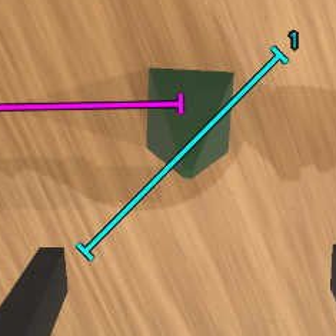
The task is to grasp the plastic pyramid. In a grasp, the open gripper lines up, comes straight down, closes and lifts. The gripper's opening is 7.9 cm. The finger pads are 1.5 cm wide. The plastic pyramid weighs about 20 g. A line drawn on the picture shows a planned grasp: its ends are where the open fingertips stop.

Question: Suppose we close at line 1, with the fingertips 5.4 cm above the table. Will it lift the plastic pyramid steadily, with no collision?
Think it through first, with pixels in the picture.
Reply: Open fingertips: (84, 251) and (279, 55)
Way in: clear.
The fingers overlap it by 0.3 cm from their tips.
Width at the pads: 0.5 cm
Once gripped, the pads press on it about 20° from head-on.
Weight: about 20 g
Center of mass: (189, 123), 0.0 cm horizontally from the middle of where it's gripped
The pads can hold that.
Answer: Yes.
